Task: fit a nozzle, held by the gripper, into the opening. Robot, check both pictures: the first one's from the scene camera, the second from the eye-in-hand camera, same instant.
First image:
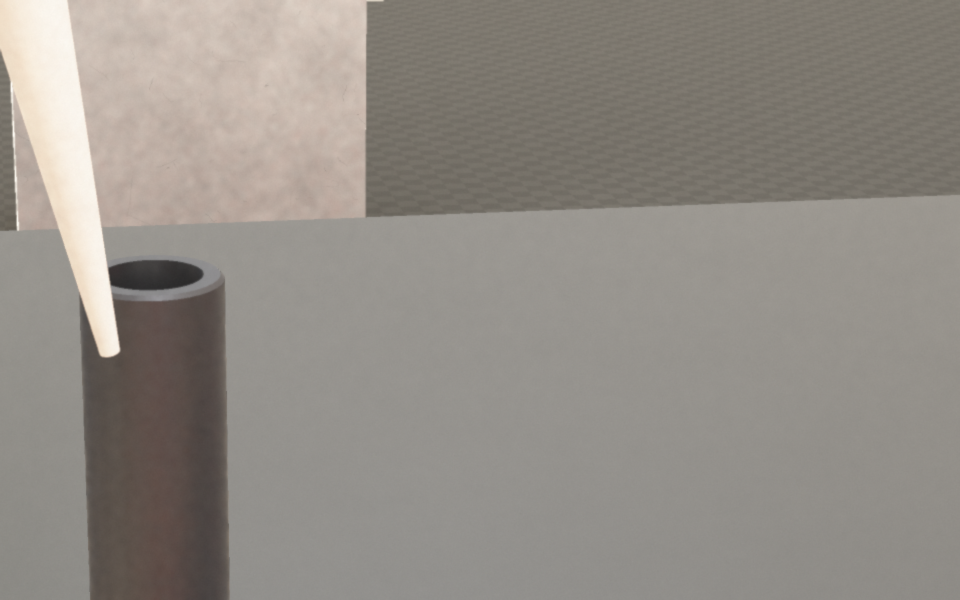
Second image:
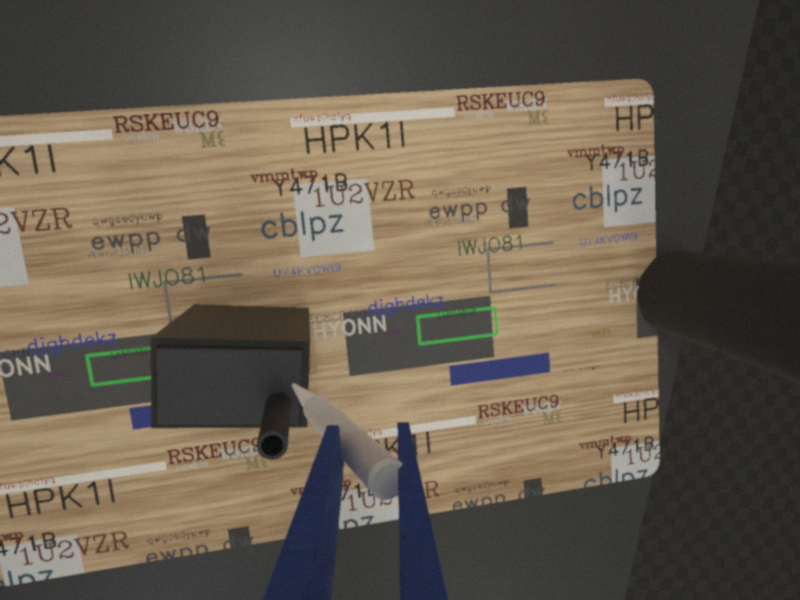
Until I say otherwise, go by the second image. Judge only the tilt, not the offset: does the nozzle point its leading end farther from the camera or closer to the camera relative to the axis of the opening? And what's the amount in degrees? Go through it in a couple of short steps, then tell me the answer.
Leading end at (293, 385)
50 mm back along its center line: (319, 411)
If it were straight, that would be at (290, 427)
The difference has a component of 17.1 px closer to the camera
At about 2.8 px/mm, that's 17.1 / 2.8 = 6.1 mm
Its back end leans asin(6.1 / 50) = 7° that way, so its leading end points farther from the camera
Answer: 7 deg farther
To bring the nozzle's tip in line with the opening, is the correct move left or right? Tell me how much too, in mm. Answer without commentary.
6.1 mm left
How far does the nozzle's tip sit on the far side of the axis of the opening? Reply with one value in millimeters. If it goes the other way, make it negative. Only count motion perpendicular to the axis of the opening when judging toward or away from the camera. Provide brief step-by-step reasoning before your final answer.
The second image: leading end at (293, 385), opening at (272, 445)
The first image: leading end at (109, 351), opening at (151, 274)
Let g be the gap along the axis, d the offset away from the second image's camera, and s the offset to the right in the second image
s ≈ 6.1 mm
In the second image it looks -25.6 mm out along the axis: 0.38 g + 0.92 d - 0.03 s = -25.6
In the first image it looks -6.1 mm out along the axis: 0.95 g + 0.3 d - 0.03 s = -6.1
Solving: g = 2.9 mm, d = -28.8 mm
Answer: -28.8
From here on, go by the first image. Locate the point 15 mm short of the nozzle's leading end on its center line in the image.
(69, 182)
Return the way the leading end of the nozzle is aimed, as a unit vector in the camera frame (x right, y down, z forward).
[0.13, 0.88, 0.45]
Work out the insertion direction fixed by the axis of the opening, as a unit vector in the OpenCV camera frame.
[-0.02, 0.95, 0.31]
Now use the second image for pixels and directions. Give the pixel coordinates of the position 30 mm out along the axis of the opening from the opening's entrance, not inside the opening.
(267, 476)
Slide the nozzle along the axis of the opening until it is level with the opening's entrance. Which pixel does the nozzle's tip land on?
(293, 383)
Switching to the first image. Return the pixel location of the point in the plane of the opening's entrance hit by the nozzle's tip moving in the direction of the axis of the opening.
(110, 383)
